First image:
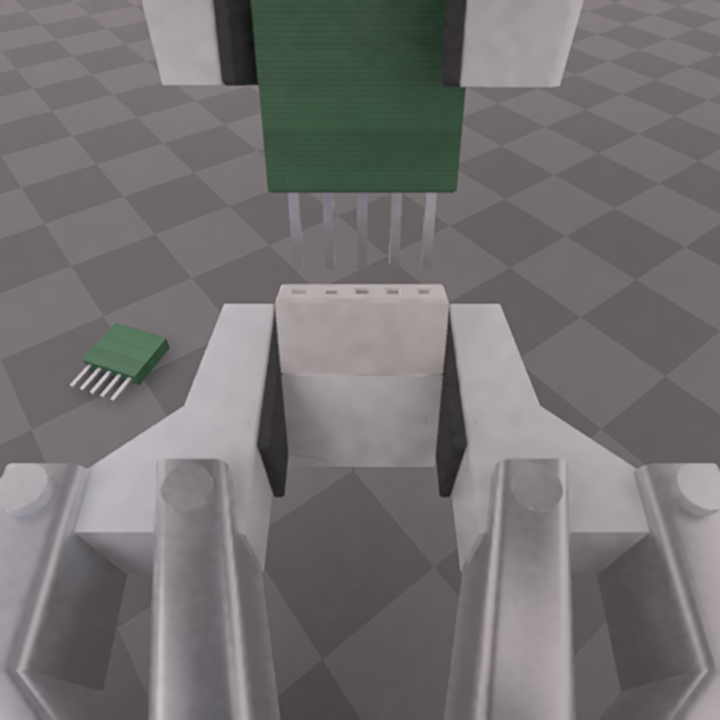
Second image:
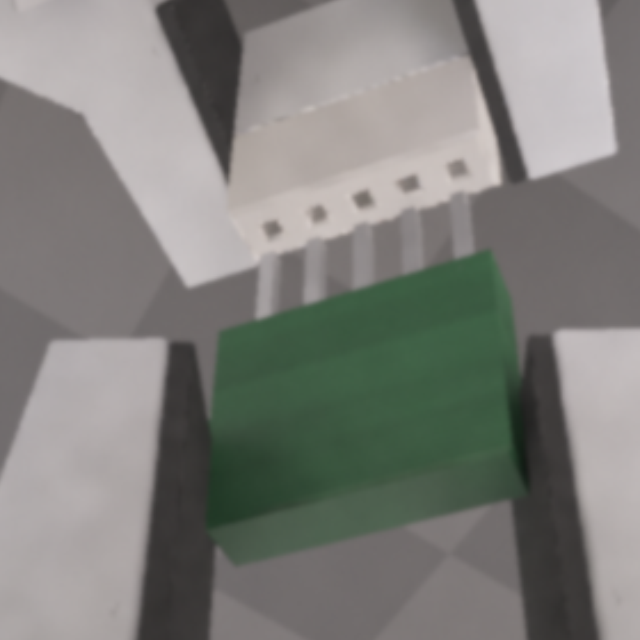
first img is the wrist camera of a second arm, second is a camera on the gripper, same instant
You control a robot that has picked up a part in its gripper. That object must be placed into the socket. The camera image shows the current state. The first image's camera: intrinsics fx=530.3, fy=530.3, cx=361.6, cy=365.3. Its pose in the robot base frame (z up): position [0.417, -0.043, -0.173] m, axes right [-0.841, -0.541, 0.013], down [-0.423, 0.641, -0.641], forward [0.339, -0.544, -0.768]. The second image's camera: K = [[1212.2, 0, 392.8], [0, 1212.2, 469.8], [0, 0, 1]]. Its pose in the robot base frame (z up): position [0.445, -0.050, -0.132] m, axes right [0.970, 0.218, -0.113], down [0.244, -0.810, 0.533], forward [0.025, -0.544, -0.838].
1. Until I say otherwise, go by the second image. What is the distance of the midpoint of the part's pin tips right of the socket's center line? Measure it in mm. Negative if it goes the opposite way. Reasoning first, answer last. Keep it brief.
Tip at (363, 228), socket at (362, 201)
Gap along the axis ≈ 2.8 mm
Pushed straight in, it lands at (362, 202)
Its miss has a component of 0.3 px right
Scale that way ≈ 14.24 px/mm
Offset = 0.3 / 14.24 = 0.0 mm
So: 0.0
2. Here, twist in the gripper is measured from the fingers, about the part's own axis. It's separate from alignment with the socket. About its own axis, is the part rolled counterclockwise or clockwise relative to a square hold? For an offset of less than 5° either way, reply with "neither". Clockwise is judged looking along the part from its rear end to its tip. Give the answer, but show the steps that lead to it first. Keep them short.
Across its tip, its midline runs from (264, 260) to (466, 195)
Square in the fingers, that would run from (253, 229) to (472, 227)
So it's rolled about 21° counterclockwise
So: counterclockwise
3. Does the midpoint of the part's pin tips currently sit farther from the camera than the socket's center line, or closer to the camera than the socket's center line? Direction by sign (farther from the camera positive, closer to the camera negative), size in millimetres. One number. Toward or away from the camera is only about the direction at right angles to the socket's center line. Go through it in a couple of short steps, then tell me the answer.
The second image: tip at (363, 228), socket at (362, 201)
The first image: tip at (362, 266), socket at (362, 291)
Let g be the gap along the axis, d the offset away from the second image's camera, and s the offset to the right in the second image
s ≈ 0.0 mm
In the second image it looks 1.8 mm out along the axis: 0.62 g + 0.79 d = 1.8
In the first image it looks 2.6 mm out along the axis: 0.92 g + 0.36 d + 0.14 s = 2.6
Solving: g = 2.8 mm, d = 0.1 mm
So: 0.1
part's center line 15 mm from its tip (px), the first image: (362, 116)
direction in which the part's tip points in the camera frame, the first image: [0.00, 0.86, 0.51]
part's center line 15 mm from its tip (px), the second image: (364, 387)
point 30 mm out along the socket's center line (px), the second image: (364, 549)
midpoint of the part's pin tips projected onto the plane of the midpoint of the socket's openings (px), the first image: (362, 290)
